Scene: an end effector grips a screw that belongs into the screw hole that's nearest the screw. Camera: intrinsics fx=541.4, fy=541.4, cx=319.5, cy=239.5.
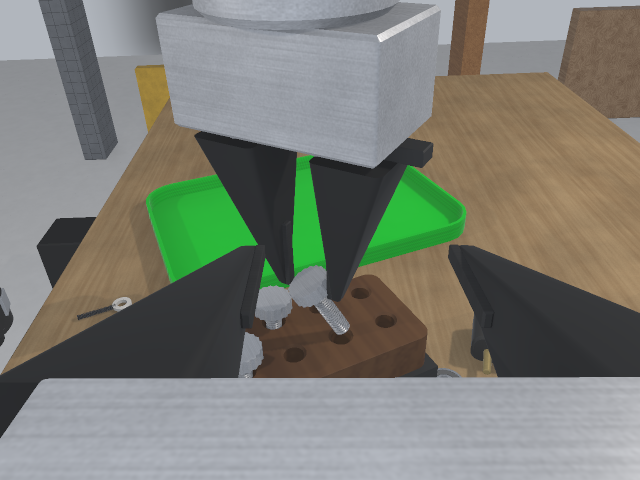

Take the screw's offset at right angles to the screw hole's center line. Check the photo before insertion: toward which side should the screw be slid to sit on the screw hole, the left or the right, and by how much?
The left, 0.9 mm
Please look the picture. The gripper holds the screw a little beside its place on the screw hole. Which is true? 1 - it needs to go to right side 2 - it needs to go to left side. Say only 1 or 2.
2
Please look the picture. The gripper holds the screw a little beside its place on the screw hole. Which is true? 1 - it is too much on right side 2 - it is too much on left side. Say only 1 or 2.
1
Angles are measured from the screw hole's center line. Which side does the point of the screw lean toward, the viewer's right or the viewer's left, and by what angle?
The viewer's right, 27.5°
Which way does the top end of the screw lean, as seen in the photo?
Left
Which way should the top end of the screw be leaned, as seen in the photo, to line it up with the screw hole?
Right
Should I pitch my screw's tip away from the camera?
No.
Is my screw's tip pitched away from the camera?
Yes.
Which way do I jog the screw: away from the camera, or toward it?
toward
